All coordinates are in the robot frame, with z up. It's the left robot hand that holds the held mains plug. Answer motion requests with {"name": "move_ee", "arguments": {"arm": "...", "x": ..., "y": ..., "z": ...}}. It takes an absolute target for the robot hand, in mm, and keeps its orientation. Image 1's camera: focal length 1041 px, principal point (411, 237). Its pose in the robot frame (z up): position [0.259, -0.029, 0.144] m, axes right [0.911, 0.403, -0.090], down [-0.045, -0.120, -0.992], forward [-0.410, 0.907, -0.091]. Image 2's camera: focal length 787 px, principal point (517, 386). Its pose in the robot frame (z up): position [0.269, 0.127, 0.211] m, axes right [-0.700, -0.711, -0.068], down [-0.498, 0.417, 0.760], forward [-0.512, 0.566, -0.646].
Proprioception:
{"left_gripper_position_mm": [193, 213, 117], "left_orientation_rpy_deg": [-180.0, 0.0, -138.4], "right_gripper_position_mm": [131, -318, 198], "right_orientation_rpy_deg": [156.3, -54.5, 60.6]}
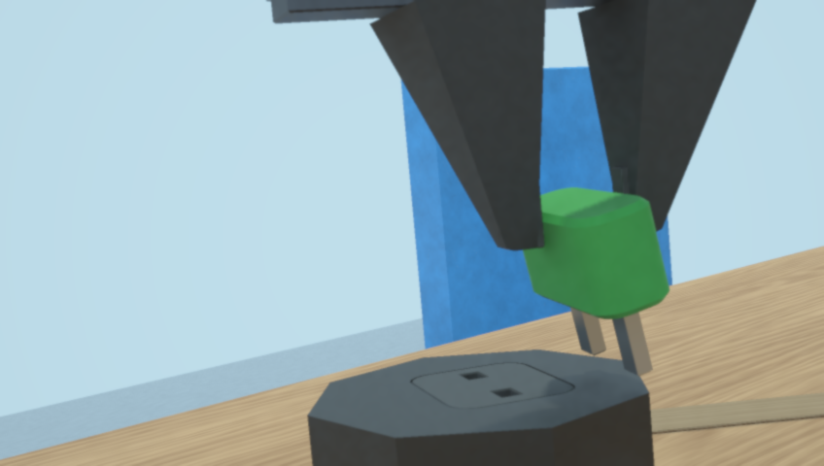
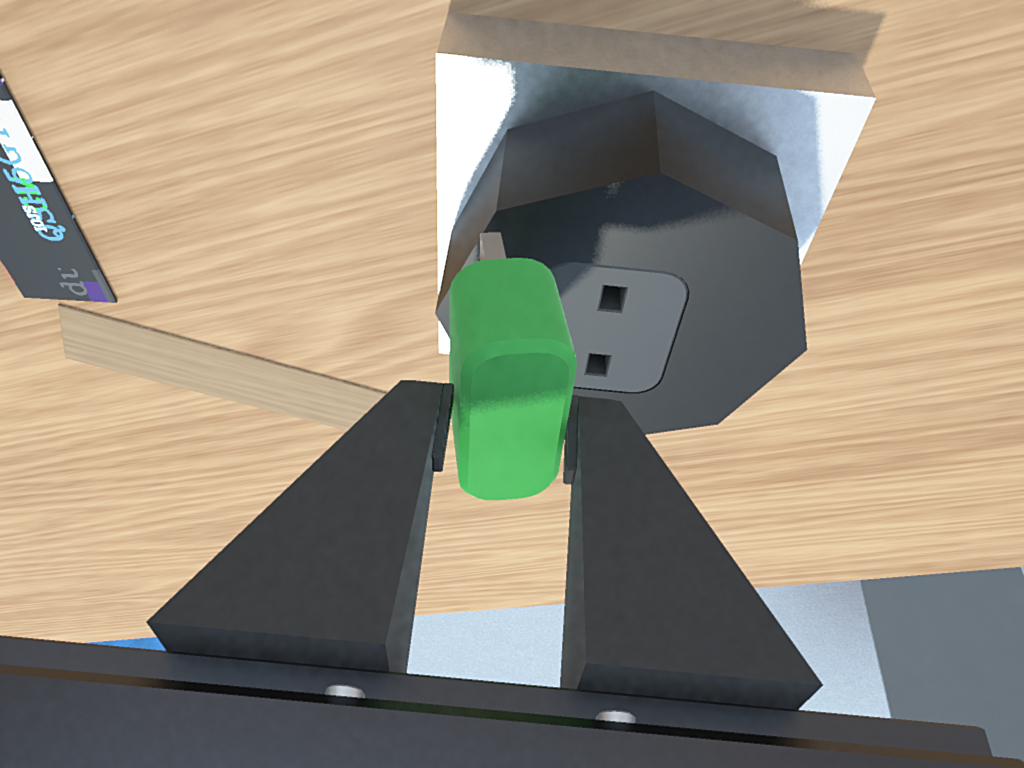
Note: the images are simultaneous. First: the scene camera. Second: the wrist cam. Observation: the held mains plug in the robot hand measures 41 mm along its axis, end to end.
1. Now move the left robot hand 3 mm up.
{"name": "move_ee", "arguments": {"arm": "left", "x": 193, "y": 213, "z": 120}}
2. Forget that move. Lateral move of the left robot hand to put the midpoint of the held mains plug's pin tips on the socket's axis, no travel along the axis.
{"name": "move_ee", "arguments": {"arm": "left", "x": 162, "y": 206, "z": 117}}
